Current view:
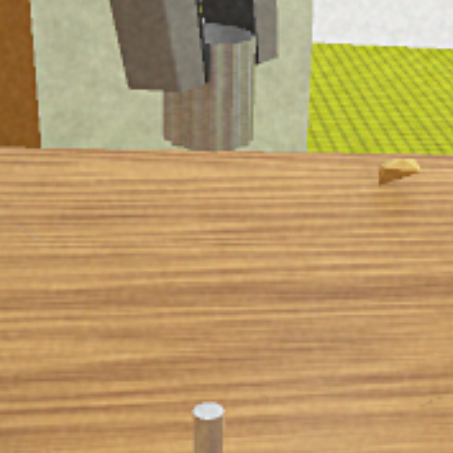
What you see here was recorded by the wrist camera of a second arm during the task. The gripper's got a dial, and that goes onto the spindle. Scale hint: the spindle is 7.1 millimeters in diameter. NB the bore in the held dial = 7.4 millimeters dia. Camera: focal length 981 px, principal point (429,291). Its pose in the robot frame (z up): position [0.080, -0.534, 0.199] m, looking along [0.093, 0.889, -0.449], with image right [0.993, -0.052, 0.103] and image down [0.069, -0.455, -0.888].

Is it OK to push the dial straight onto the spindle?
Yes. It's lined up and straight, so guide it straight on.
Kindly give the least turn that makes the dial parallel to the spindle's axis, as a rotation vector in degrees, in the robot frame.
[0, 0, 0]
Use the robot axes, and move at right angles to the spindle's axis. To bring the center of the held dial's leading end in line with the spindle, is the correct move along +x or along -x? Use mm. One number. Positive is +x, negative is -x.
0.1
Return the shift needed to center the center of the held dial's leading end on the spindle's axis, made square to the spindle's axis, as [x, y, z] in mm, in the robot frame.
[0.1, 0.0, 0.0]
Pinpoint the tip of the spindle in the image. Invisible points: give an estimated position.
(208,410)
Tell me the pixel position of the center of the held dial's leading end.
(208,137)
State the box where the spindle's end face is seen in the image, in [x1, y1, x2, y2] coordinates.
[193, 402, 223, 419]
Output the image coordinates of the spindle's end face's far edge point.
(208,402)
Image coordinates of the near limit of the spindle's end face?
(208,419)
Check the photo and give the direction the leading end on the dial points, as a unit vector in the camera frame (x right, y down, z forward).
[-0.10, 0.89, 0.45]
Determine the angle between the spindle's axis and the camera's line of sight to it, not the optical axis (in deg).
56
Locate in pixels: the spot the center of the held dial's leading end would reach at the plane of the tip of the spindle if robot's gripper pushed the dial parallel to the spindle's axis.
(207,410)
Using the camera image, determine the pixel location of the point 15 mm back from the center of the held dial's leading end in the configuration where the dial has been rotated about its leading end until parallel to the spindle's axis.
(208,66)
